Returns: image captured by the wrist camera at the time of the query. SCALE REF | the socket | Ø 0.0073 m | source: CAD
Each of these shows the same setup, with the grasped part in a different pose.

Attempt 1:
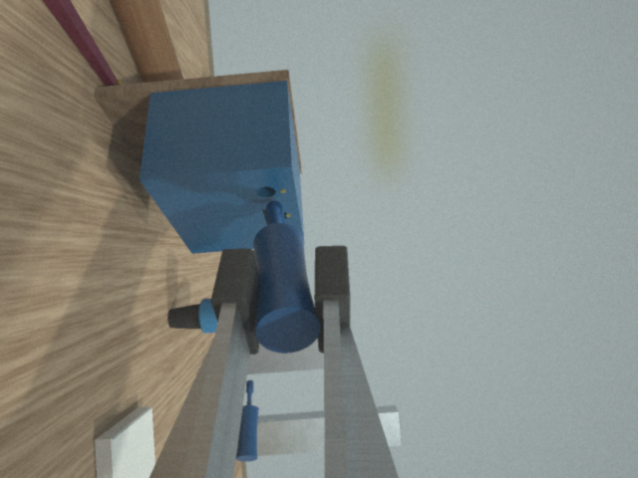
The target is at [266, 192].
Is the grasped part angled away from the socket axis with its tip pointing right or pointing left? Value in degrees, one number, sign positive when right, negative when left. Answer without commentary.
-2

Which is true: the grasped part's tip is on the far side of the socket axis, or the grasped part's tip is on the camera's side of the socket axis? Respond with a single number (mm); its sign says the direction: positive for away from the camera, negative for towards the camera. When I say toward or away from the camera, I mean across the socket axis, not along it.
5.7
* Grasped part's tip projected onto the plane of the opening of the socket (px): [274, 200]
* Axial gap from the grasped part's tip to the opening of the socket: 3.4 mm

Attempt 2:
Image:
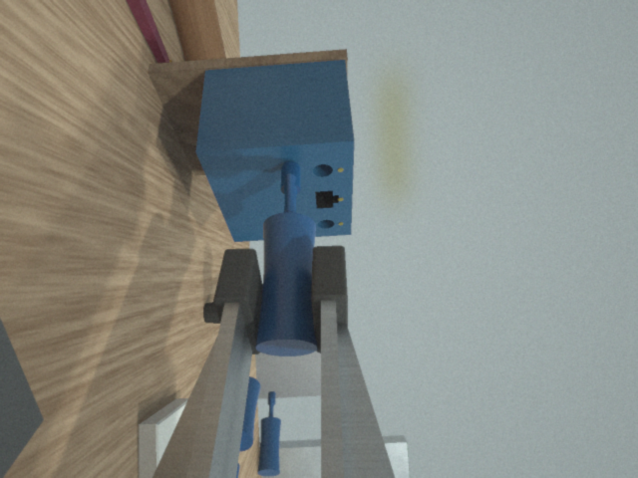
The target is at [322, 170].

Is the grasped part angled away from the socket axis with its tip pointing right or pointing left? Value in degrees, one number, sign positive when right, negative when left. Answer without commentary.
2

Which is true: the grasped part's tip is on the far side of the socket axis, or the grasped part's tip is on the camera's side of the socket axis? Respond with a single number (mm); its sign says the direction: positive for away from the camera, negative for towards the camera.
-4.0
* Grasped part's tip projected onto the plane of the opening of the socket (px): [291, 165]
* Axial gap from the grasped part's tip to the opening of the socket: 0.8 mm

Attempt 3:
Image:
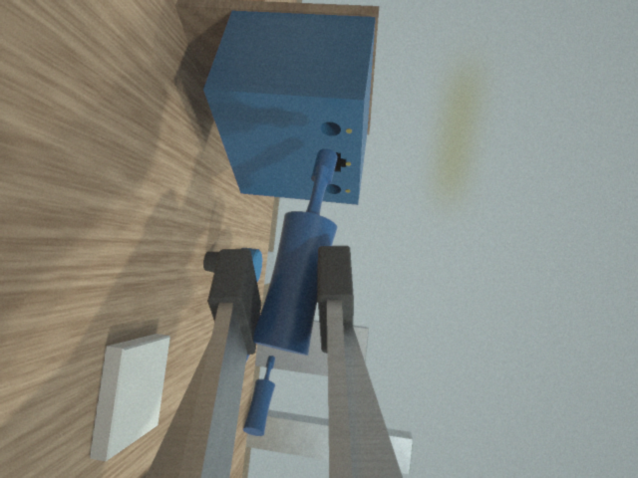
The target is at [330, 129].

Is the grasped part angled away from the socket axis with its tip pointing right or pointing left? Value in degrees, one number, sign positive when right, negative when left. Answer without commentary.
4

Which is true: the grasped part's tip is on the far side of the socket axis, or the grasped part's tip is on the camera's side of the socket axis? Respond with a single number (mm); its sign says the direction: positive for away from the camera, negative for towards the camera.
-2.1
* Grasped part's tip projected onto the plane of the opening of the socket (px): [332, 125]
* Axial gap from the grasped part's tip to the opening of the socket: 12.4 mm

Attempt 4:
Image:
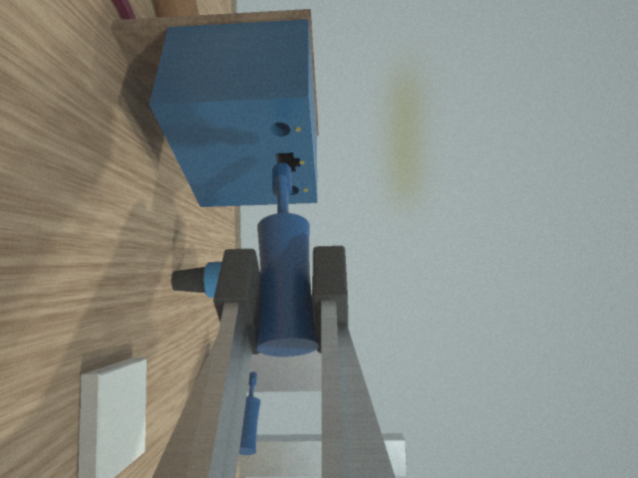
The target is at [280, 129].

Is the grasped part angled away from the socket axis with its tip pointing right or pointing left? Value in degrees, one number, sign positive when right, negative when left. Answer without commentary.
-3

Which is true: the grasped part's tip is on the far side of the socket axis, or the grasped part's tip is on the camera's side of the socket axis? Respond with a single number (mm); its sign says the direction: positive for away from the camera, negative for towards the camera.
5.7
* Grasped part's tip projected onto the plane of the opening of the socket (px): [282, 140]
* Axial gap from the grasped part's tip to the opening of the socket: 13.1 mm

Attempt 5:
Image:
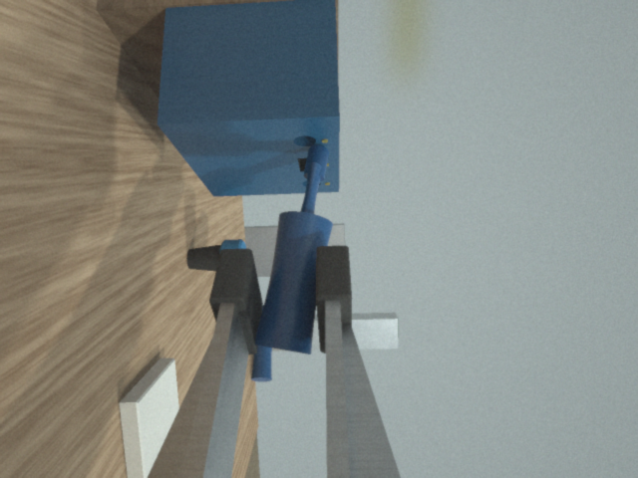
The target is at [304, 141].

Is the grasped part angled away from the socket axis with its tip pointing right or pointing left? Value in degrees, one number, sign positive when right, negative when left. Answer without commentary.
11

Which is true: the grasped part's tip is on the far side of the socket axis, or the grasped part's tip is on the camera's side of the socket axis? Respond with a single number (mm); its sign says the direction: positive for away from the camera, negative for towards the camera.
4.5
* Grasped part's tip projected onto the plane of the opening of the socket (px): [319, 147]
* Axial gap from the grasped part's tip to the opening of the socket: 0.7 mm

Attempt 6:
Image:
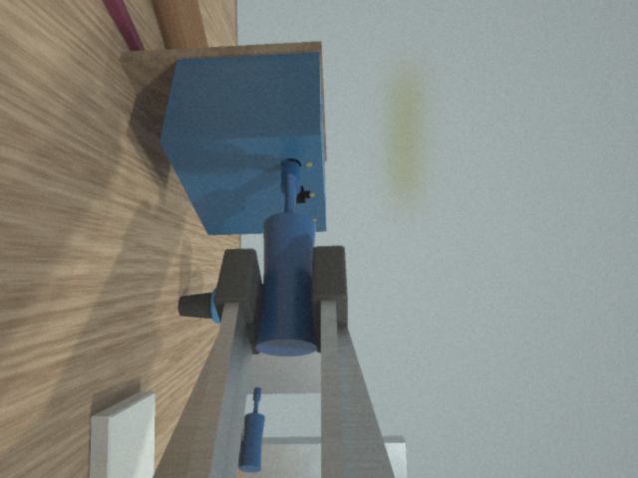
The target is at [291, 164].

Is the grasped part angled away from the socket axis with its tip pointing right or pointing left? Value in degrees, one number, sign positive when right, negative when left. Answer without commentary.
0

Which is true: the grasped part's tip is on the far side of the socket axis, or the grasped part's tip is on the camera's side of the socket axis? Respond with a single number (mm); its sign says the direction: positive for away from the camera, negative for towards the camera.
0.0
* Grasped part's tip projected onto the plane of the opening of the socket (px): [291, 164]
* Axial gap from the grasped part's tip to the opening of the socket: 0.9 mm

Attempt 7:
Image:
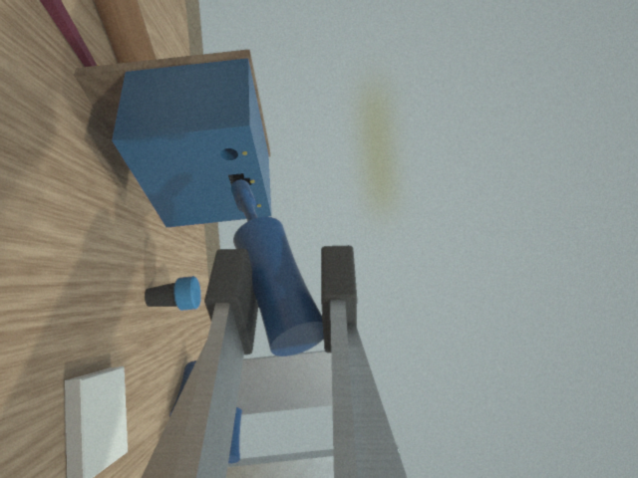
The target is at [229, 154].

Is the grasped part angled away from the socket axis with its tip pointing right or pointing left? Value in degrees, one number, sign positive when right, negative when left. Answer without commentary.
-14

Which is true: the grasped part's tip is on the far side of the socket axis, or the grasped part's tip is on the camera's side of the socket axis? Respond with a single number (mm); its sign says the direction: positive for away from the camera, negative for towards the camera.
-11.2
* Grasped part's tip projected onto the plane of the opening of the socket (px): [239, 135]
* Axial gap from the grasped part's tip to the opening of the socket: 25.7 mm

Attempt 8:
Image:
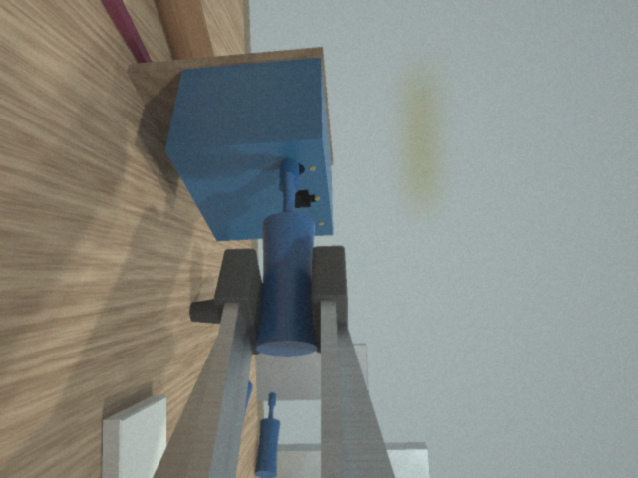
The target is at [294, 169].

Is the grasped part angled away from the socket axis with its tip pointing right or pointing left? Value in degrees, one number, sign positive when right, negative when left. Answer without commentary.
-1

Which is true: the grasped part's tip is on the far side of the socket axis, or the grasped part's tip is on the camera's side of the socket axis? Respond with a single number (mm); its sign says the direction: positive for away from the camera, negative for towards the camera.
-3.3
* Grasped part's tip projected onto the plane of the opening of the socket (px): [289, 163]
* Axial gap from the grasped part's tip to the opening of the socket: 0.6 mm
